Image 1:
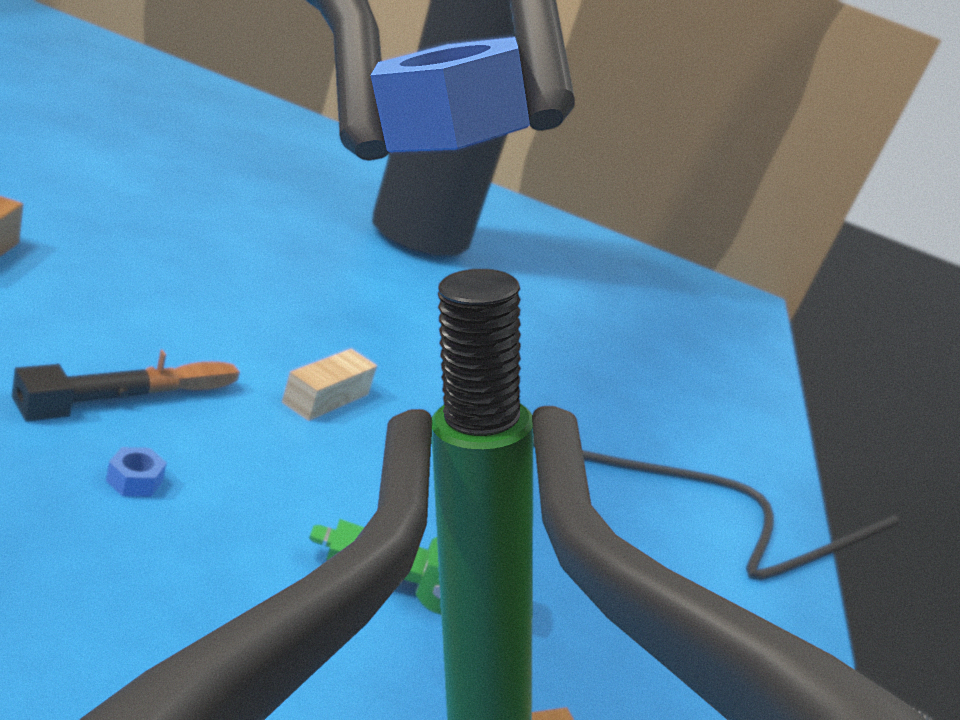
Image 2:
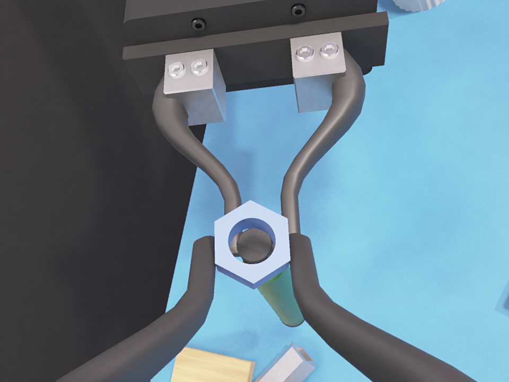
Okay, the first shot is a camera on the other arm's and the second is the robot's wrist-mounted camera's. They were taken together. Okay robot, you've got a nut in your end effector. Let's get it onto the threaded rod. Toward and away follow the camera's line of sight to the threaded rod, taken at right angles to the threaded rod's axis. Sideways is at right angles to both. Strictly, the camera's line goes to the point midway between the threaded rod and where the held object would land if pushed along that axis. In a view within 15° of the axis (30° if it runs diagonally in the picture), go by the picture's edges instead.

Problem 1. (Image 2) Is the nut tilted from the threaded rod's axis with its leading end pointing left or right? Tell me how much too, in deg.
Left, 6 degrees
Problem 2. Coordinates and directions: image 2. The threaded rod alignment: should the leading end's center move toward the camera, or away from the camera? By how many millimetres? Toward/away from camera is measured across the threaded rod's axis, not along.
Away, 6.3 mm
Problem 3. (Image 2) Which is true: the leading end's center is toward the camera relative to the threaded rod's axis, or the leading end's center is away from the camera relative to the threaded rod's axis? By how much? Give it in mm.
Toward, 6.3 mm
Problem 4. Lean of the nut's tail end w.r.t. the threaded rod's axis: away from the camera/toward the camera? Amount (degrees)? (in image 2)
Toward, 6 degrees
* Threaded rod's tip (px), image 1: (478, 283)
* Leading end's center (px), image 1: (459, 131)
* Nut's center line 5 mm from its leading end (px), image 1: (451, 87)
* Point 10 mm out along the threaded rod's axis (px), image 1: (476, 201)
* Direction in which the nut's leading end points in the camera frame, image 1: [0.17, 0.89, 0.43]
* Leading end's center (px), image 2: (252, 249)
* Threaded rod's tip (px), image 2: (254, 244)
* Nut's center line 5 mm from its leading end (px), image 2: (252, 244)
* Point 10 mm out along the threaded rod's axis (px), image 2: (248, 233)
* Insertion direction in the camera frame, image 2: [0.16, 0.37, 0.92]
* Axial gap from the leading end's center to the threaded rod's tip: 16.3 mm
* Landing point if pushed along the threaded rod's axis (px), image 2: (262, 266)
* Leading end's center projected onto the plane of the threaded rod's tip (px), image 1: (463, 263)
